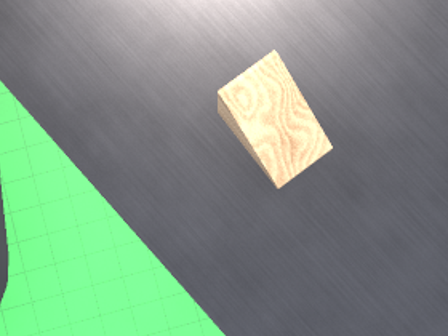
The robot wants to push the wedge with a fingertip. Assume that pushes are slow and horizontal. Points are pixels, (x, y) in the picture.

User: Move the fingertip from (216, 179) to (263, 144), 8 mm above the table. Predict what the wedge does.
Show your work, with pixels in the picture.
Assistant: In the picture, it goes mostly right.
The center of mass is at (267, 112).
The push's line passes below the center of mass.
Pushing right, below the center of mass, turns it counterclockwise.
Answer: It slides, and turns counterclockwise by about 25° (seen from above).
